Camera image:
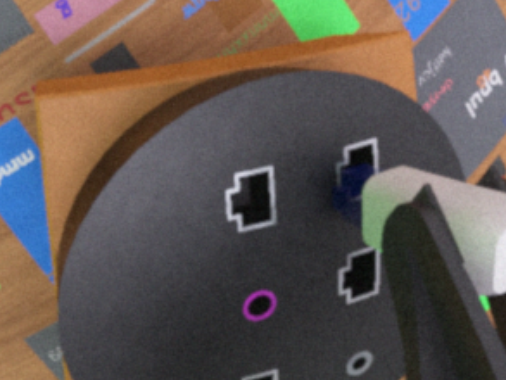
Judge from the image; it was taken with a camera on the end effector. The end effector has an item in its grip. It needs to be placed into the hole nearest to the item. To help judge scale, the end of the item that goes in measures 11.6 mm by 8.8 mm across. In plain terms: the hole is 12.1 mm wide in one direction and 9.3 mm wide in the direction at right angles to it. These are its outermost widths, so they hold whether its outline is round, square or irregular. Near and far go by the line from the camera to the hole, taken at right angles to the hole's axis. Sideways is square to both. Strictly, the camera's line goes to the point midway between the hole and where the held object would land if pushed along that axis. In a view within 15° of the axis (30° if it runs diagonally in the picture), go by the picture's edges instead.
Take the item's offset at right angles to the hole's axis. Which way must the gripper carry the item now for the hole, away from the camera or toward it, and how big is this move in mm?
Away from the camera, 1 mm.
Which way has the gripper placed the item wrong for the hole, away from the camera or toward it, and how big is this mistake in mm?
Toward the camera, 1 mm.
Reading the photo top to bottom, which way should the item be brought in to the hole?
Toward the top
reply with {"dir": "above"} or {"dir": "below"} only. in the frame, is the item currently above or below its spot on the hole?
{"dir": "below"}
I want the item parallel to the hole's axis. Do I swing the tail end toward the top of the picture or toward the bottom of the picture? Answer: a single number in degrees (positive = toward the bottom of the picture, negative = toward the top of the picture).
0.5
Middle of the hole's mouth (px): (361, 170)
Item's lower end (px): (353, 191)
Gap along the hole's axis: 2 mm
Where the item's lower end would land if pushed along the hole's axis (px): (349, 189)
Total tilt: 0.5 deg
